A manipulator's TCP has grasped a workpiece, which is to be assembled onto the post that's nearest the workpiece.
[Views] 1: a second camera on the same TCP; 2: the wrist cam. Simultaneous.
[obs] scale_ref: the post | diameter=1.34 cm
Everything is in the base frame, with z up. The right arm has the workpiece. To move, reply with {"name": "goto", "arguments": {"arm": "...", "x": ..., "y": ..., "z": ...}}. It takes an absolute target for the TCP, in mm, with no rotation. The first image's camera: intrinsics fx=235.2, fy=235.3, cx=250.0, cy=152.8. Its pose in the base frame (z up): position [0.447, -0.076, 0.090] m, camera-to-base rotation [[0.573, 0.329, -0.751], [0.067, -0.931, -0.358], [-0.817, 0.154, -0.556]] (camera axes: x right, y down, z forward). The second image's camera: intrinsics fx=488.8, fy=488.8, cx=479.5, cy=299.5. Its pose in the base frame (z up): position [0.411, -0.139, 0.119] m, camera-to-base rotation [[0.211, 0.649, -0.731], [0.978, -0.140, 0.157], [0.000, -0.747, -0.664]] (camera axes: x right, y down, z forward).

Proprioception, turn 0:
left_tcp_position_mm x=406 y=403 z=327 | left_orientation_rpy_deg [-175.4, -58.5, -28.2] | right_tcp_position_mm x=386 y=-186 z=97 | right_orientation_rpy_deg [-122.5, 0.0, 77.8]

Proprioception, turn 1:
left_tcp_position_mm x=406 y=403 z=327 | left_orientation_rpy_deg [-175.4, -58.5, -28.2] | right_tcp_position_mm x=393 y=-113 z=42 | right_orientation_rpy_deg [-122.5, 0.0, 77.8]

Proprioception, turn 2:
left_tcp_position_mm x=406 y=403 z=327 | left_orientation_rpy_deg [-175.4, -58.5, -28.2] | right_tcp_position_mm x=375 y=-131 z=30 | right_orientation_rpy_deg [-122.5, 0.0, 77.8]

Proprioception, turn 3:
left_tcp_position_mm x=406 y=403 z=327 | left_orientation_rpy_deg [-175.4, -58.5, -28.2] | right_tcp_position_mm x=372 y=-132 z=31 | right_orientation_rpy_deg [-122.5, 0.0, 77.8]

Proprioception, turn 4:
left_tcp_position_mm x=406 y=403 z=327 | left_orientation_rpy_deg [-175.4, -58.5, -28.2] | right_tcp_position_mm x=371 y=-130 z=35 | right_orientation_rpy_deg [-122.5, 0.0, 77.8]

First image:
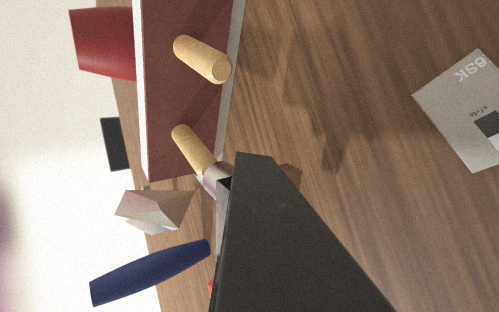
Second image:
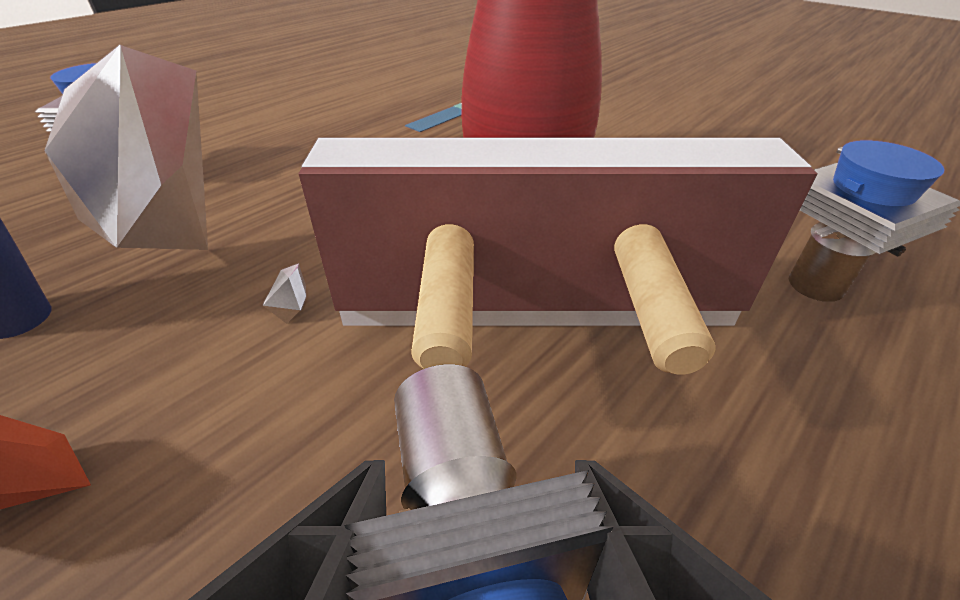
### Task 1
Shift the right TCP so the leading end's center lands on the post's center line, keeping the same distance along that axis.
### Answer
{"name": "goto", "arguments": {"arm": "right", "x": 371, "y": -130, "z": 37}}
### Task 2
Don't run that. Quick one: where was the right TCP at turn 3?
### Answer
x=372 y=-132 z=31
